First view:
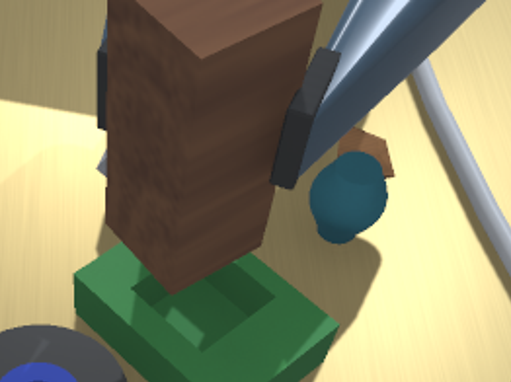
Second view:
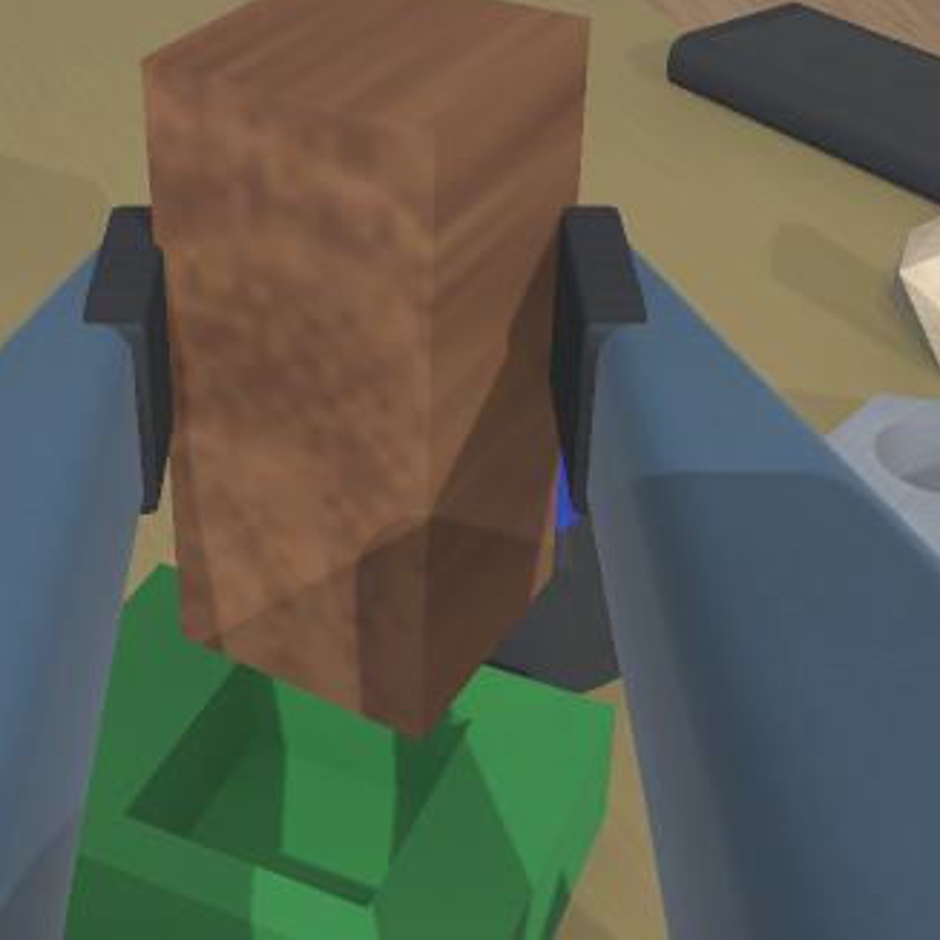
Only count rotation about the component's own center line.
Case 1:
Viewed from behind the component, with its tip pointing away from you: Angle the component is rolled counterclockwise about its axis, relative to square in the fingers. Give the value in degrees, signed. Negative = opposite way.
-31

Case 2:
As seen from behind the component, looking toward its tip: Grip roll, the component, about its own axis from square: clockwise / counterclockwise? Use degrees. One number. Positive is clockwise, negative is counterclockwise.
31

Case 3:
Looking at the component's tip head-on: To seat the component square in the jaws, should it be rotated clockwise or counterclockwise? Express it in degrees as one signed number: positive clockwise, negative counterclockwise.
31

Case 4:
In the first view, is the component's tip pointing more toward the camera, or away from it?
Away
